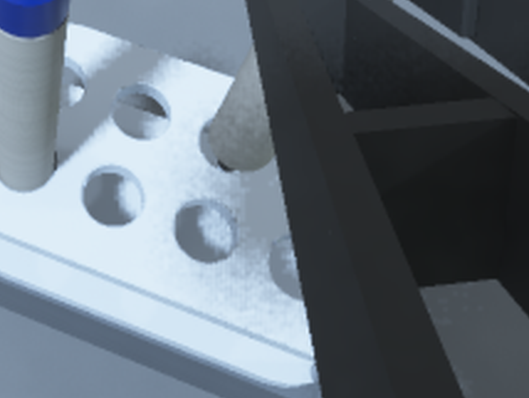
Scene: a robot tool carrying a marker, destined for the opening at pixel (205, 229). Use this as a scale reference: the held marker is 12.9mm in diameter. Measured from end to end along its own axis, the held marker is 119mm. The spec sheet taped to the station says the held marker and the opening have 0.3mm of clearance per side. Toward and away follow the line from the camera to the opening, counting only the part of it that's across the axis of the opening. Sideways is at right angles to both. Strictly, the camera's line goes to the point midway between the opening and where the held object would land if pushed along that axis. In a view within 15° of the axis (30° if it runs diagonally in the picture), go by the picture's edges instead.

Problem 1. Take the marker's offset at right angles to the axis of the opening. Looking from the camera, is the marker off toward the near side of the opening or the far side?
Far side
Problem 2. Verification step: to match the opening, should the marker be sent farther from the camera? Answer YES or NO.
NO
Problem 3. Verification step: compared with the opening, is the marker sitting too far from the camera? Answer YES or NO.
YES
